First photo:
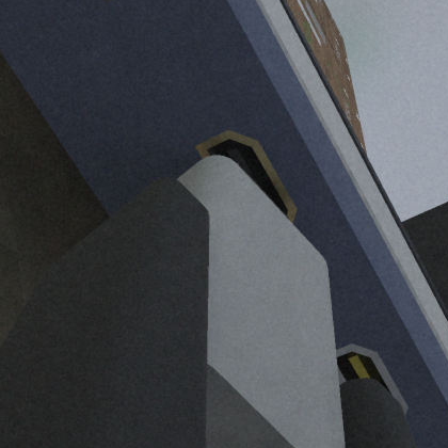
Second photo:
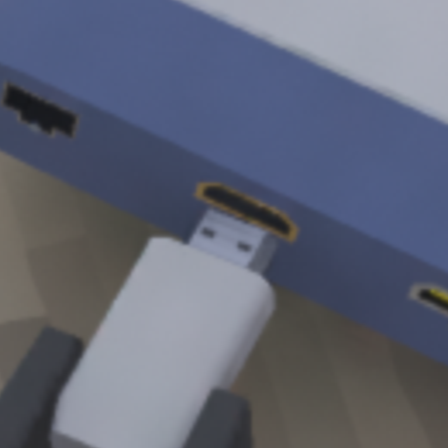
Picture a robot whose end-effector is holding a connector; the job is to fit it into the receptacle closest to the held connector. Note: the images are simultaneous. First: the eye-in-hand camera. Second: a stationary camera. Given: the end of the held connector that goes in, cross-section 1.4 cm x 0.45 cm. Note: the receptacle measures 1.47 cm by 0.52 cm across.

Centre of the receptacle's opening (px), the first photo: (252, 187)
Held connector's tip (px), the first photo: (250, 200)
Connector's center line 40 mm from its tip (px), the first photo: (233, 403)
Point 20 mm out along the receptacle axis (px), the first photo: (249, 269)
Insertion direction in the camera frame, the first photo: [0.03, -0.40, 0.92]
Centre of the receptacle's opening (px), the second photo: (247, 208)
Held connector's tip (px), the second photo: (238, 226)
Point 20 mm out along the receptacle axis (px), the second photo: (196, 311)
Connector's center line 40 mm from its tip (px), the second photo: (122, 431)
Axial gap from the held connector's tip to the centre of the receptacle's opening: 3.5 mm
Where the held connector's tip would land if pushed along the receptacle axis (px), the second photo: (247, 209)
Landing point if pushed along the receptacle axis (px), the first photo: (250, 188)
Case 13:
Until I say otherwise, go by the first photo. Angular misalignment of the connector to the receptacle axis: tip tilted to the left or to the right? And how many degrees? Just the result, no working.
Right, 1 degree
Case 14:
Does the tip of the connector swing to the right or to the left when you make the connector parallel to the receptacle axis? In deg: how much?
Left, 1 degree
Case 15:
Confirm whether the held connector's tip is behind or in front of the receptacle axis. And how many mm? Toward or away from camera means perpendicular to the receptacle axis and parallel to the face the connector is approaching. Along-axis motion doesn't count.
Behind, 0.1 mm
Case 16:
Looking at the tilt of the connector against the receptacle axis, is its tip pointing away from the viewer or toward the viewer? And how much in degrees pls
Away, 2 degrees
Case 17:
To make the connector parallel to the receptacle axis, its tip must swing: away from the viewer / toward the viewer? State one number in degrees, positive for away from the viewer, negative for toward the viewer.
-2
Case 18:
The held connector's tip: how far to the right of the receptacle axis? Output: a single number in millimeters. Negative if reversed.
-0.2
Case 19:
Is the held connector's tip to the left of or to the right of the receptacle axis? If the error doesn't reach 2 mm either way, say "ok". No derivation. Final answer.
ok
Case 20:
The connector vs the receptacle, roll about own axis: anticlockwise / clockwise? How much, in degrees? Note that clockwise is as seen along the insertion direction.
Anticlockwise, 13 degrees
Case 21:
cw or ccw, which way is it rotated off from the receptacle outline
ccw
